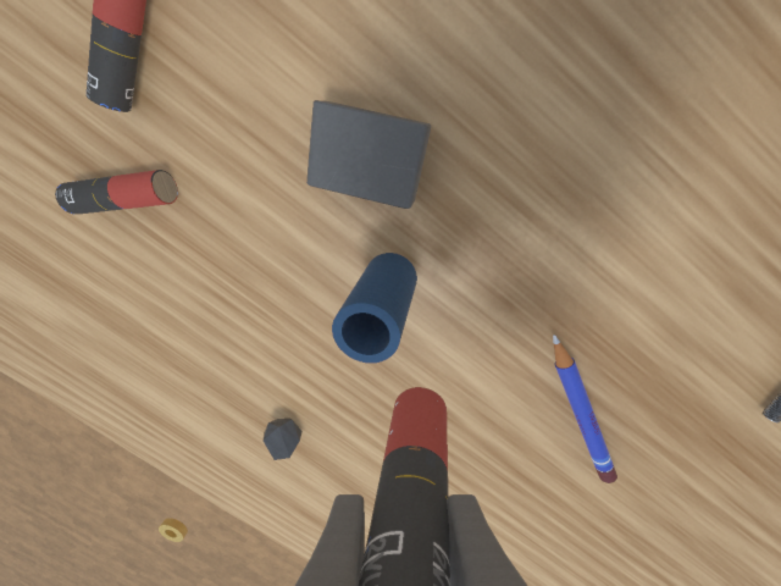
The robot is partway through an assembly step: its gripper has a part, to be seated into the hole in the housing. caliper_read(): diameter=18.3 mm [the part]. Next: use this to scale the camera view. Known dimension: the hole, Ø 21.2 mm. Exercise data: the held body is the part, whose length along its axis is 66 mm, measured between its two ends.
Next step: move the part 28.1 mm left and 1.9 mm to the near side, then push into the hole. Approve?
No. Swing the part's rear end 8° to the far side, pivoting on its tip. Then make that move, and guide it straight in.
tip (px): (420, 409)
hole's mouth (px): (365, 334)
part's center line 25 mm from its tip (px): (415, 463)
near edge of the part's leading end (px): (427, 387)
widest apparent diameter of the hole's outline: 50 px
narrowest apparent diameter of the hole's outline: 41 px
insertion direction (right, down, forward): [0.18, -0.43, 0.88]

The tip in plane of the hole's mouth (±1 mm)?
no
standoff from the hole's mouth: 30.8 mm
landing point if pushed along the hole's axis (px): (428, 357)
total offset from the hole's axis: 28.2 mm
